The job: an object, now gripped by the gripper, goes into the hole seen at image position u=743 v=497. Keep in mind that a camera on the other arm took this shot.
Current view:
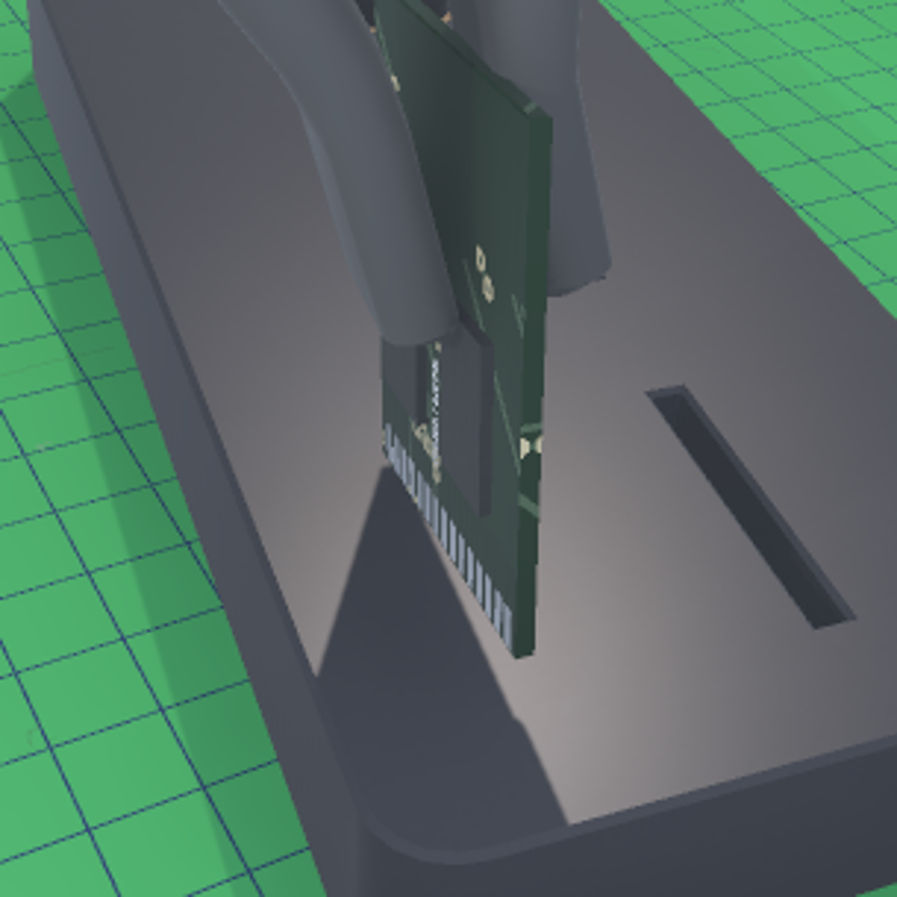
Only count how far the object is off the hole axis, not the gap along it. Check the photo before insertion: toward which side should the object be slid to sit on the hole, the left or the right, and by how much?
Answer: The right, 24 mm

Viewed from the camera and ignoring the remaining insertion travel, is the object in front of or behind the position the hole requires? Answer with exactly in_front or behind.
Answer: in_front

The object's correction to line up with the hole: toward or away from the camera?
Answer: Away

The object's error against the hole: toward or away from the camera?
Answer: Toward

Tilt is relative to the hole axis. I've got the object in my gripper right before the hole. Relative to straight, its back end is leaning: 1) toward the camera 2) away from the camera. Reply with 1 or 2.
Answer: 2

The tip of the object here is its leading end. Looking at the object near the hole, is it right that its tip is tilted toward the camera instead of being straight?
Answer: Yes

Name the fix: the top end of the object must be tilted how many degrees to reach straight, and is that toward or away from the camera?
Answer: 6 degrees toward the camera

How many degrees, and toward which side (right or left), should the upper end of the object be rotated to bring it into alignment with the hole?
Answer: 4° to the right

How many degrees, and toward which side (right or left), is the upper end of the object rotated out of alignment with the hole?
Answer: 4° to the left

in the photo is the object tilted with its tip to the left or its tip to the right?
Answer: right

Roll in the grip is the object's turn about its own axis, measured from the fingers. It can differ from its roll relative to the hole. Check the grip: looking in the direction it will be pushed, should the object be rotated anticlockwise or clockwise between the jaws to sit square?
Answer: It should be rotated clockwise between the jaws.

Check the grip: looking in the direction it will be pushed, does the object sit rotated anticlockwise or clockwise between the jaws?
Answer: It sits rotated anticlockwise between the jaws.

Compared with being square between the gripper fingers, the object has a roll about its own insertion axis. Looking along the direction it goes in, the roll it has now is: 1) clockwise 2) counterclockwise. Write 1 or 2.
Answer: 2
